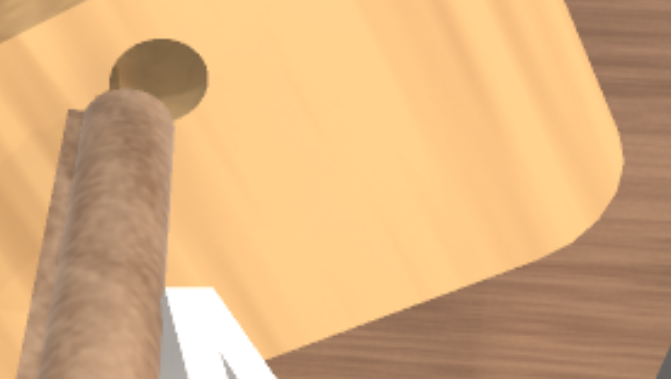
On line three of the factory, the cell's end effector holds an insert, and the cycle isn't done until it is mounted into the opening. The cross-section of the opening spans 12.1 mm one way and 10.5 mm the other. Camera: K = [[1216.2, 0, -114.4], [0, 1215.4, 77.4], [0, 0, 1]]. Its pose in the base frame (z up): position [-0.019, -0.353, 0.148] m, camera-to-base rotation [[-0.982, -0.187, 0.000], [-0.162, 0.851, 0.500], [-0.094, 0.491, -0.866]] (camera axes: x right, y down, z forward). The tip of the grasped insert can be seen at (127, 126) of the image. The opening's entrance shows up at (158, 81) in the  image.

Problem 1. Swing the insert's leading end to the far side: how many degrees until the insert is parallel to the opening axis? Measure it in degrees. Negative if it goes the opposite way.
+1

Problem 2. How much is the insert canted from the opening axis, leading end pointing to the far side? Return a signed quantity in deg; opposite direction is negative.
-1

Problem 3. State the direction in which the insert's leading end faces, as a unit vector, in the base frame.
[-0.13, -0.07, -0.99]

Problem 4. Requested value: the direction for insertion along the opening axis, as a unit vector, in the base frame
[0.00, 0.00, -1.00]

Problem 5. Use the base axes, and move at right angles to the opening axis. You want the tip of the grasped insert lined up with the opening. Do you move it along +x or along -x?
-x

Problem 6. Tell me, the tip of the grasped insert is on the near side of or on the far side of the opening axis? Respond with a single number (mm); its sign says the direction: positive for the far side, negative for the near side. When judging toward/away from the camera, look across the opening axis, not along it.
+2.2

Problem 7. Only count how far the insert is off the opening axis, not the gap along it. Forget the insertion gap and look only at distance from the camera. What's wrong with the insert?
Too far from the camera.

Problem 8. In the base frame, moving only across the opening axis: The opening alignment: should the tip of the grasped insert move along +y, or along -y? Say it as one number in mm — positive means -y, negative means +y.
+3.6

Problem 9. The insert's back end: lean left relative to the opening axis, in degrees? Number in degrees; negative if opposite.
+8

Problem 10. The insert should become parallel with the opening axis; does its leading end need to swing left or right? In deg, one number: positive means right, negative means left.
-8

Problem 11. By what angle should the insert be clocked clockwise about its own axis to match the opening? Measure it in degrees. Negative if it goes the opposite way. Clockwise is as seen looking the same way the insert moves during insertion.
-34

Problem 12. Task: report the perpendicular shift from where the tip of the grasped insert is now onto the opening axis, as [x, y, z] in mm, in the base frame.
[-2.8, -3.6, 0.0]
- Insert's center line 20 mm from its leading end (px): (113, 246)
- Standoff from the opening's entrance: 4.4 mm
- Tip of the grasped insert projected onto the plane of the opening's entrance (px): (124, 105)
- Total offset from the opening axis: 4.6 mm
